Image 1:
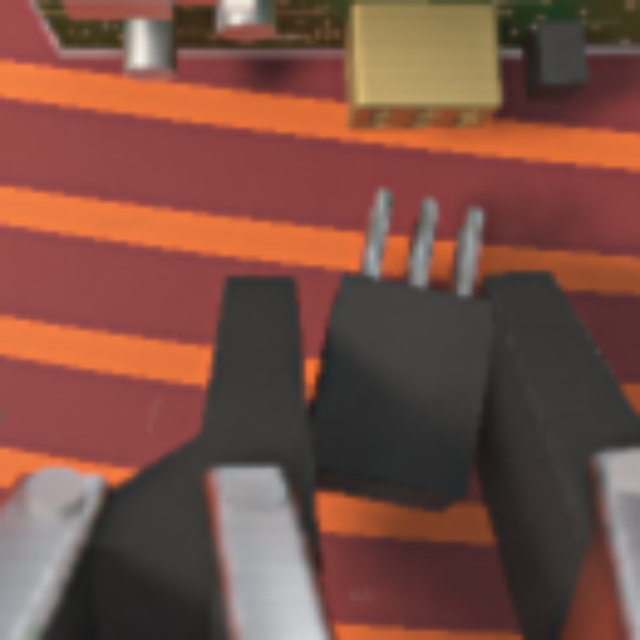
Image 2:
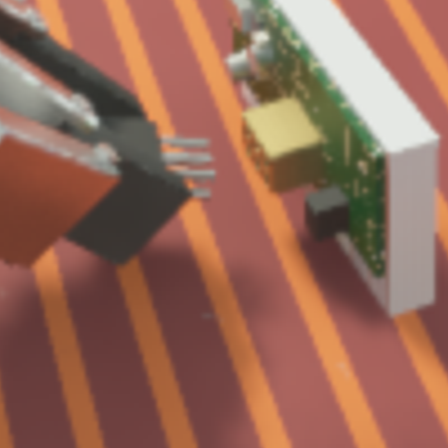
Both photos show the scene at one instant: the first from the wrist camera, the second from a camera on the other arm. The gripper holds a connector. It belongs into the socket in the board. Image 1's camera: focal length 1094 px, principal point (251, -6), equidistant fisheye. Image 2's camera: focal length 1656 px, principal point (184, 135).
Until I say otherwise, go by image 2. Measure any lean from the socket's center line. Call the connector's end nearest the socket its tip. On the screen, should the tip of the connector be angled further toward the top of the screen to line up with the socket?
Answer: Yes
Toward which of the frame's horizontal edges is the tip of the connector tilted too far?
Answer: Toward the bottom edge
